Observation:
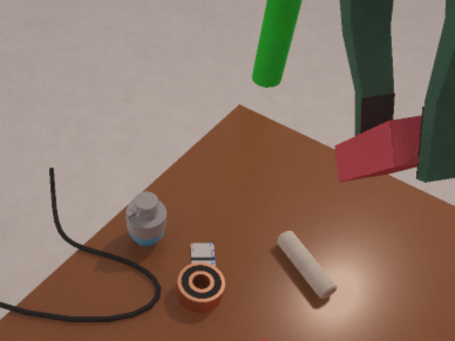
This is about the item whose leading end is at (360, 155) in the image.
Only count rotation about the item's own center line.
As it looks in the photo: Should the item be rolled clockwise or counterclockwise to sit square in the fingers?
clockwise

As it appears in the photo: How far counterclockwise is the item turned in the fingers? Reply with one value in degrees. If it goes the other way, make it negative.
19
